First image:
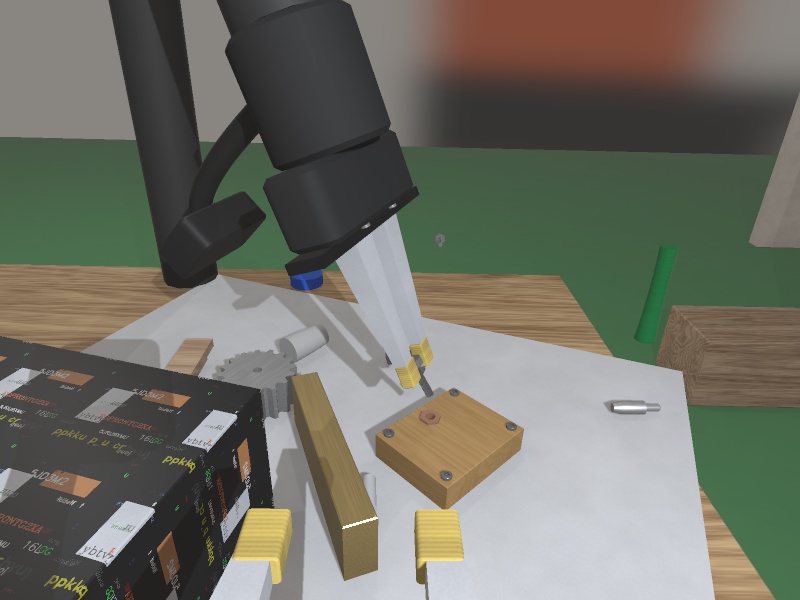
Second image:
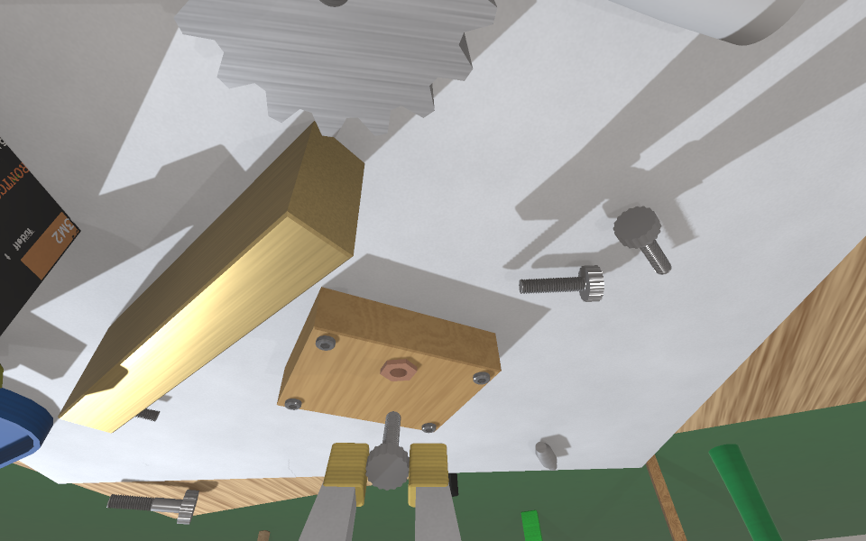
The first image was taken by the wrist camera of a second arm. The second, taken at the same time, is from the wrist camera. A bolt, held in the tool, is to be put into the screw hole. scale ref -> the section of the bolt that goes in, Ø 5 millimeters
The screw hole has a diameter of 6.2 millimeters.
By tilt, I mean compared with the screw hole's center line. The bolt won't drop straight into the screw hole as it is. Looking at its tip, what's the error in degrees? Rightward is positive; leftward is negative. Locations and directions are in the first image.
+30°
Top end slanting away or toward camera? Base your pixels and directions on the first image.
away
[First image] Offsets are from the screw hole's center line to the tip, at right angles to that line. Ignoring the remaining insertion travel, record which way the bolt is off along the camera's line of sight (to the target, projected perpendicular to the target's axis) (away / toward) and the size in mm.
Toward, 1 mm
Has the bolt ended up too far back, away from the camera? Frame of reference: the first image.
No
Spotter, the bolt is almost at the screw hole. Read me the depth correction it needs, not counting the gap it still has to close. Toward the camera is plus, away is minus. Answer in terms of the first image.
-1 mm
